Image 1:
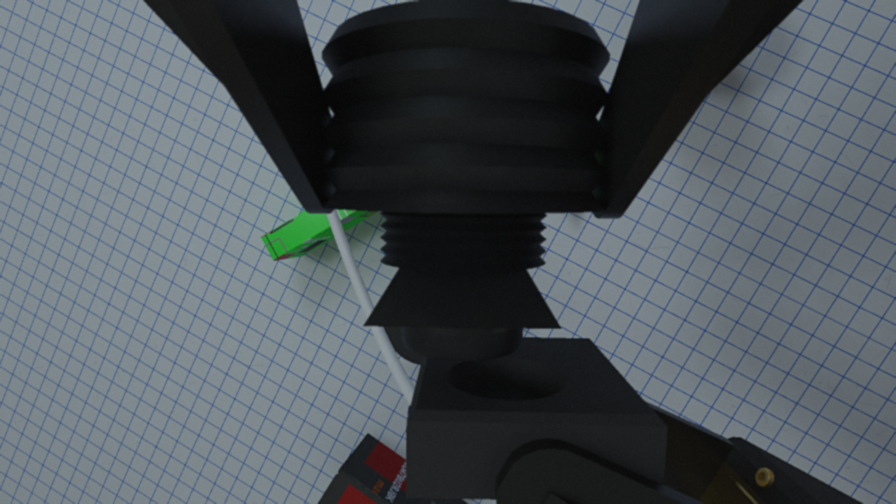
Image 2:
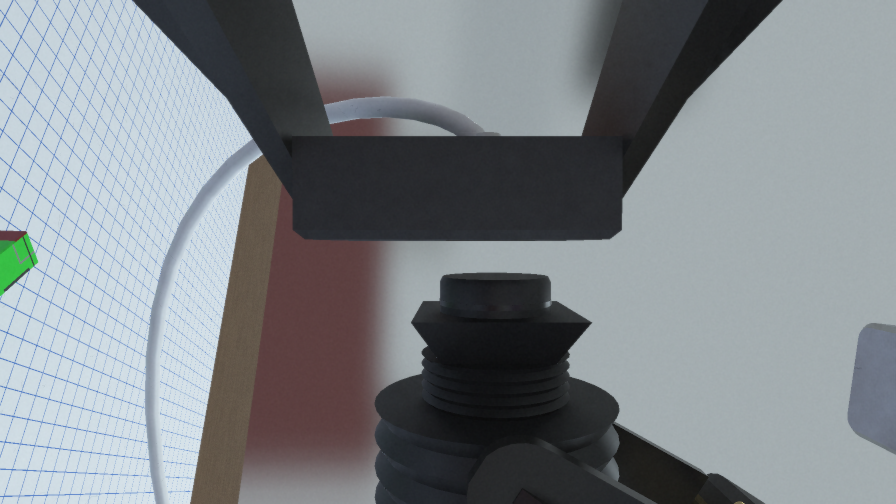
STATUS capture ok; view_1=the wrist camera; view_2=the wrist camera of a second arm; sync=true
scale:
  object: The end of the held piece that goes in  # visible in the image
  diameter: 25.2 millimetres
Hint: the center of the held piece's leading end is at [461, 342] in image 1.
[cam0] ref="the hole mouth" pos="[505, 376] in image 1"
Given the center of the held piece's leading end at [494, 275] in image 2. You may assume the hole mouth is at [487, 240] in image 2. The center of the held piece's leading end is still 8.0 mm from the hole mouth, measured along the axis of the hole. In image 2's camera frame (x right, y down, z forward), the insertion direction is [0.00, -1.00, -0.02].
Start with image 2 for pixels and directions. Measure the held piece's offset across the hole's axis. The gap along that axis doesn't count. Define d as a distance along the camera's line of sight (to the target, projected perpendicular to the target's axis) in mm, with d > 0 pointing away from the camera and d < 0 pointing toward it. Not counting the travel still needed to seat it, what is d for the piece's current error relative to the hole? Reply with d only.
9.7
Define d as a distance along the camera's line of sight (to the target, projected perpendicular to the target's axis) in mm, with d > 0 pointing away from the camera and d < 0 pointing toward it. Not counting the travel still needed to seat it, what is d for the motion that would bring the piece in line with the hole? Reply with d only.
-9.7
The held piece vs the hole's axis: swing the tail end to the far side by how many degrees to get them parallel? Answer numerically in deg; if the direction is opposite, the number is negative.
0
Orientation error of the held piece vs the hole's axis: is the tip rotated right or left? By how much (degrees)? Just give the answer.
0°
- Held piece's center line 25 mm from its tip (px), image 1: [463, 222]
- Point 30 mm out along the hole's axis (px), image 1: [509, 237]
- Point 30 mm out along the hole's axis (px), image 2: [487, 383]
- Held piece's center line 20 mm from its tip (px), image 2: [494, 362]
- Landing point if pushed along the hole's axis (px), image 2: [495, 240]
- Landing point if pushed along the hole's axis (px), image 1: [461, 379]
